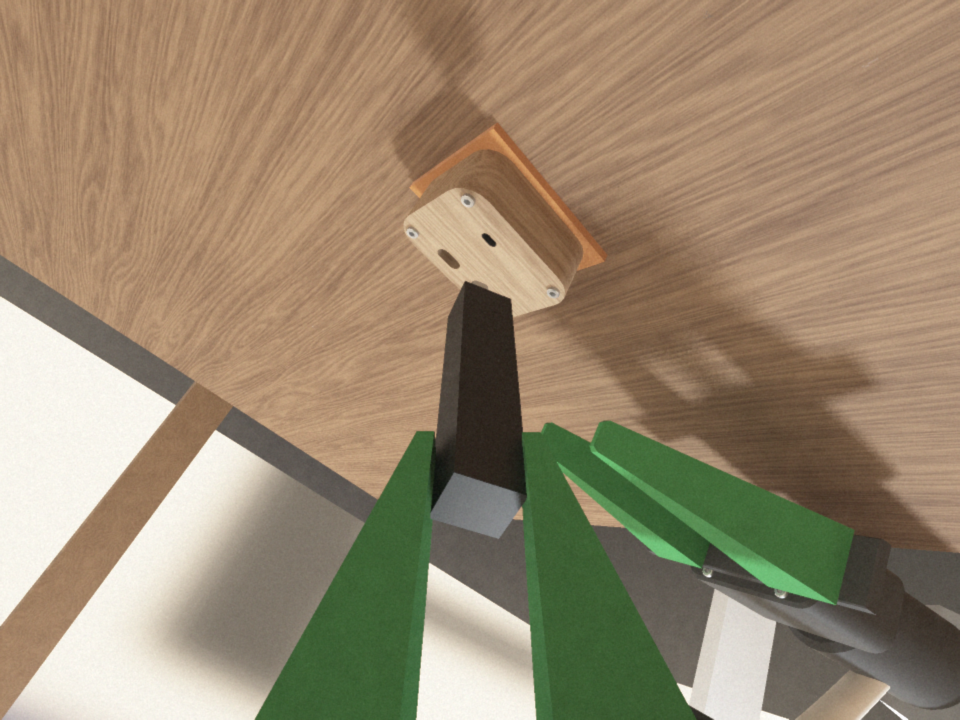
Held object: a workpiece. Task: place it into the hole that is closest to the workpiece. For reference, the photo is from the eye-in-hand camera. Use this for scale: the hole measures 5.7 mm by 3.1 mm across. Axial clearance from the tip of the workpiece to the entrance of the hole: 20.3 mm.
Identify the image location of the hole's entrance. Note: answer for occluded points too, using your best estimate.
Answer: (488, 240)
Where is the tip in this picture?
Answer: (479, 286)
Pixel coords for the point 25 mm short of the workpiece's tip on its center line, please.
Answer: (479, 330)
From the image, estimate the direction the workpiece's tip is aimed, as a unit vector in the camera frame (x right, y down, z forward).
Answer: [0.01, -0.57, 0.82]
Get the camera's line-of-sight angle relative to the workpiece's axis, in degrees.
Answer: 27
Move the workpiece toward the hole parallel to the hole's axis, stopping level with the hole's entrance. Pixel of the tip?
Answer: (506, 238)
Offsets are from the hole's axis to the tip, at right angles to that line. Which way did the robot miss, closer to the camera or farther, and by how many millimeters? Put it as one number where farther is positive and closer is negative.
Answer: -4.8 mm
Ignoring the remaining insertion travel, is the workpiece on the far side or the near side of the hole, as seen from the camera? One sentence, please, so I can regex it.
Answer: It is on the near side.
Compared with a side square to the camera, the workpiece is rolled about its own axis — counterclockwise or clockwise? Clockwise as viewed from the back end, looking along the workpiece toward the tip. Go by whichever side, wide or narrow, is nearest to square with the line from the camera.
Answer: clockwise
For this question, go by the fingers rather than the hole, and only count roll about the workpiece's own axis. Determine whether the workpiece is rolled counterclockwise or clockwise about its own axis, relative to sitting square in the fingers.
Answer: clockwise
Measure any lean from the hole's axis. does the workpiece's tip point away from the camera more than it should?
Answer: yes
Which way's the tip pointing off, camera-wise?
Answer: Away from the camera.
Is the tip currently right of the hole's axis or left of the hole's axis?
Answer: right
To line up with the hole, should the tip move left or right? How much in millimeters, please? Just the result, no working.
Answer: 4.4 mm left
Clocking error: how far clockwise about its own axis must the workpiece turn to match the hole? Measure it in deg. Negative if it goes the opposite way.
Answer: 25
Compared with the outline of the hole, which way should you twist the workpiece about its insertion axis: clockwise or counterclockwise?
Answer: Twist it clockwise.
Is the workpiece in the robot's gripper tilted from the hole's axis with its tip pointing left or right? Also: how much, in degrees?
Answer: 12° left
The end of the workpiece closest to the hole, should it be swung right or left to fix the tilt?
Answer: It should be swung right.
